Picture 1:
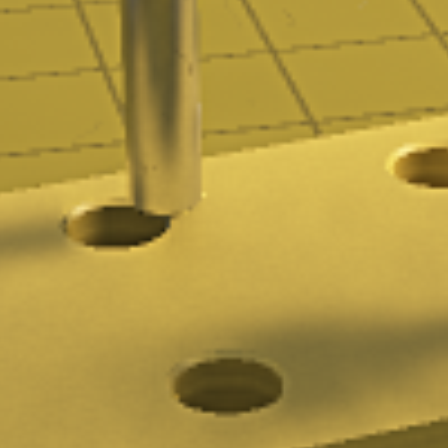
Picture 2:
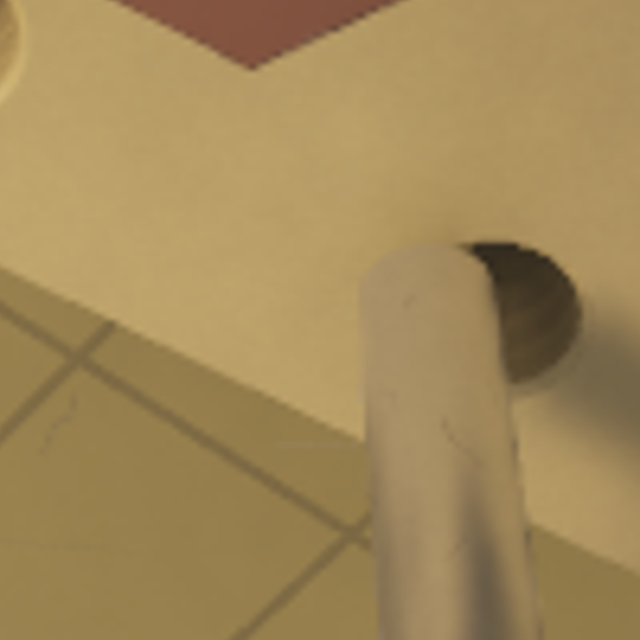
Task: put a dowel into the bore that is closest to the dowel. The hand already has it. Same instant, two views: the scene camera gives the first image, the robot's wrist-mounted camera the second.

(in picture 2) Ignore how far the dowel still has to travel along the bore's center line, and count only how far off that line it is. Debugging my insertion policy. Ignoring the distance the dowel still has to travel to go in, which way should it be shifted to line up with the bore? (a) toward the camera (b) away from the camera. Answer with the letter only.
b

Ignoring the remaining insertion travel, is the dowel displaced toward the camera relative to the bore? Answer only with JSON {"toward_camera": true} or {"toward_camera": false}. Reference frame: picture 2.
{"toward_camera": true}

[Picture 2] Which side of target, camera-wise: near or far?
Near.

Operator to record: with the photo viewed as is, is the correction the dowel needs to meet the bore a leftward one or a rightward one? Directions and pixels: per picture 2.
Rightward
